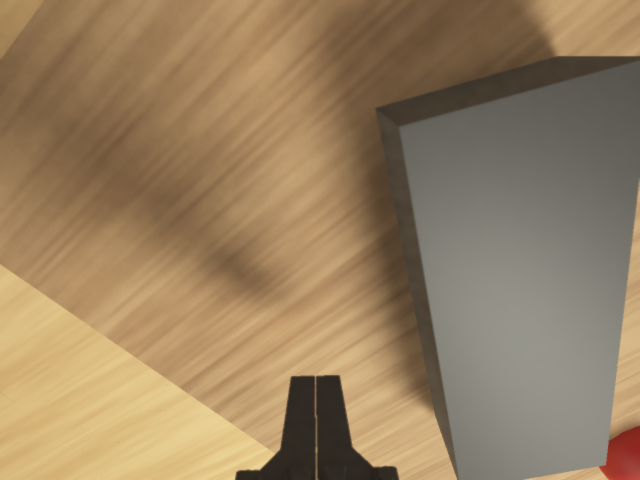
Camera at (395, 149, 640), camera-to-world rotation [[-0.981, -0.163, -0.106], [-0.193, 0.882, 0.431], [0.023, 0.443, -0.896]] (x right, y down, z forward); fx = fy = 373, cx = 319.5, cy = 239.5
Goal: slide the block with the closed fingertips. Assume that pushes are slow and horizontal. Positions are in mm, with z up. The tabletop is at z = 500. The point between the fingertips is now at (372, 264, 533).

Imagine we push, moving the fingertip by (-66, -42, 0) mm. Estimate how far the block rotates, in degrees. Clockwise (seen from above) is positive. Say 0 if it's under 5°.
0
